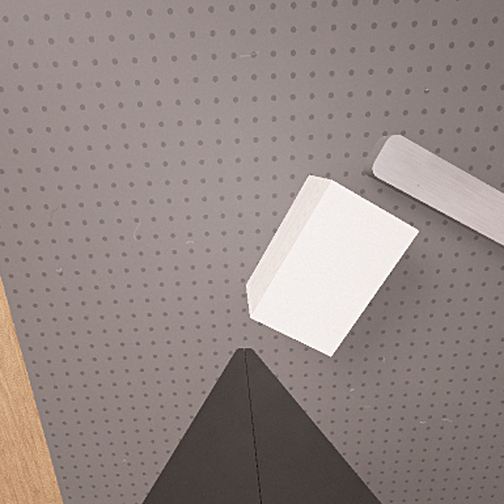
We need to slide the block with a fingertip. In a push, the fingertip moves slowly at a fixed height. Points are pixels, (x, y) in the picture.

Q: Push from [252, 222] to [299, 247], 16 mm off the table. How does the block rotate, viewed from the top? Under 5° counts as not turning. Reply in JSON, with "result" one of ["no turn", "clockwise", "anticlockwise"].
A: {"result": "no turn"}
